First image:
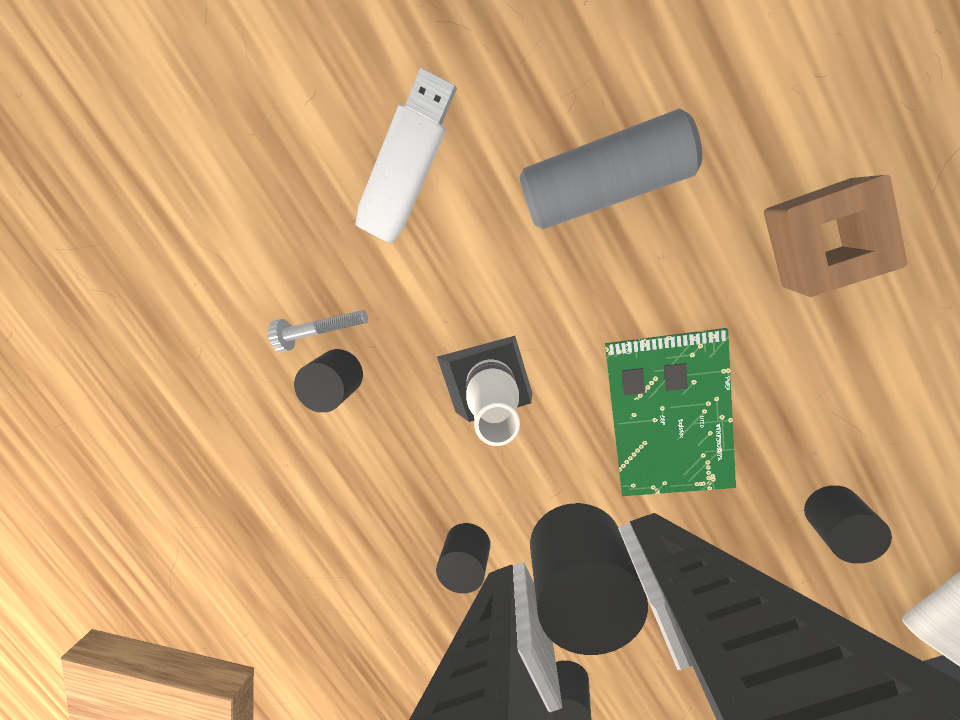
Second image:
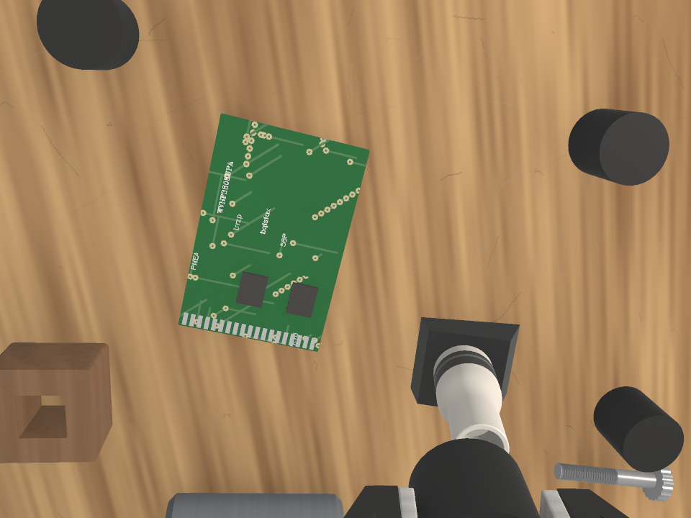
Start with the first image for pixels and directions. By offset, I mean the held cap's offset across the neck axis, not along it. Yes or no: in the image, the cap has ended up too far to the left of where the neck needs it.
No
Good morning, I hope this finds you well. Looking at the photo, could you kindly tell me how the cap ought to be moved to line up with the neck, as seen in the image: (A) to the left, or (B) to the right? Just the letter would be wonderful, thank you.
A
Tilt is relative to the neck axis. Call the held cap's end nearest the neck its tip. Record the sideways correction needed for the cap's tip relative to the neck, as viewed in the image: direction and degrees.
Left, 2.9°
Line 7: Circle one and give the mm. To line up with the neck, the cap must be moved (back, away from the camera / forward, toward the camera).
Forward, toward the camera, 14.0 mm
